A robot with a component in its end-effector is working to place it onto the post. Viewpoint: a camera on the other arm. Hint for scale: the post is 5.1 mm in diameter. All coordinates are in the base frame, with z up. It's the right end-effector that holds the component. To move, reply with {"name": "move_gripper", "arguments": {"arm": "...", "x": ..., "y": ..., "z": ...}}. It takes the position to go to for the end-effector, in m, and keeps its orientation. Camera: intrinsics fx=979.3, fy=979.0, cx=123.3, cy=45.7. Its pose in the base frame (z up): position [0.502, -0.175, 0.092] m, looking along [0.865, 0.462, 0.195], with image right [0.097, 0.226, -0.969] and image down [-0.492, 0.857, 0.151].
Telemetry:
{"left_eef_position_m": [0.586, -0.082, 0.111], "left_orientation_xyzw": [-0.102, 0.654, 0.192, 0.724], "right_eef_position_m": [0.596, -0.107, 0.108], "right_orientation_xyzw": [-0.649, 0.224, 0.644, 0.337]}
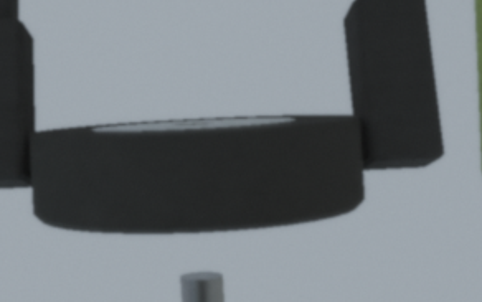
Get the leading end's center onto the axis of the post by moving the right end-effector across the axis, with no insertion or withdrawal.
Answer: {"name": "move_gripper", "arguments": {"arm": "right", "x": 0.596, "y": -0.107, "z": 0.108}}
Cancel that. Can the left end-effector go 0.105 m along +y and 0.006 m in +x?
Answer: {"name": "move_gripper", "arguments": {"arm": "left", "x": 0.592, "y": 0.023, "z": 0.111}}
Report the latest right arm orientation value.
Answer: [-0.649, 0.224, 0.644, 0.337]
